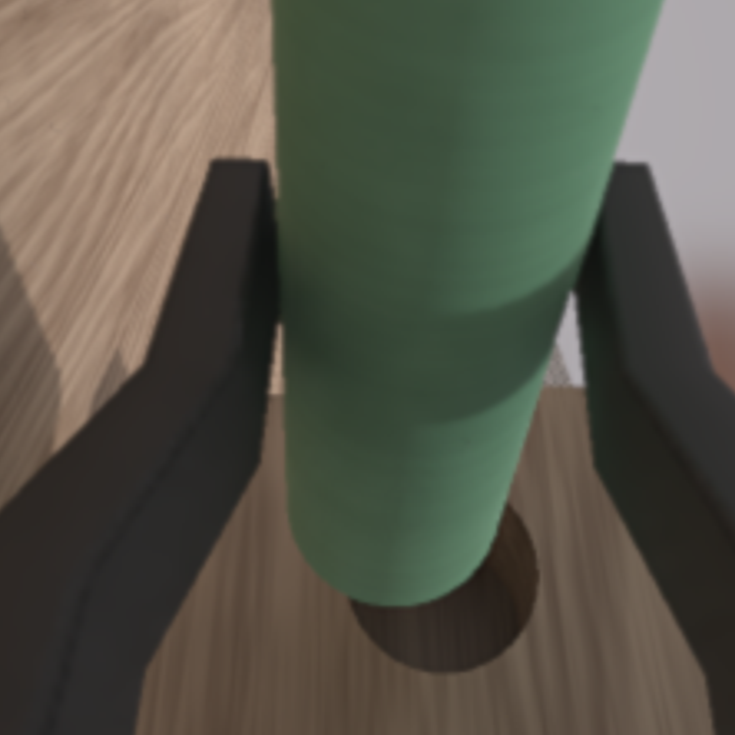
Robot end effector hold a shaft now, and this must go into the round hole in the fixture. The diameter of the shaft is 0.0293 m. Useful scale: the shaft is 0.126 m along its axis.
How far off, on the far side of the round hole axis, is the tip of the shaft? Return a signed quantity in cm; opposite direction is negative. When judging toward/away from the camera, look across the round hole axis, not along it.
+0.06
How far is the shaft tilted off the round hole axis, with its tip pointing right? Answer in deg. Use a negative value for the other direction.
-3
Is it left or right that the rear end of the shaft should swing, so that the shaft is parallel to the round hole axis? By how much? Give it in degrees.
left, 3 degrees
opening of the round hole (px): (442, 567)
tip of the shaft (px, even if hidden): (392, 500)
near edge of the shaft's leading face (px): (384, 595)
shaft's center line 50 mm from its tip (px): (421, 292)
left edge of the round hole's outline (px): (345, 559)
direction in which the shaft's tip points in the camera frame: [-0.08, 0.70, 0.70]
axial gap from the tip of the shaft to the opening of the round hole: 2.04 cm
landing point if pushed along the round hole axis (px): (391, 559)
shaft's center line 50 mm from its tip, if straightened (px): (398, 291)
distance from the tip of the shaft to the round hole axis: 0.79 cm
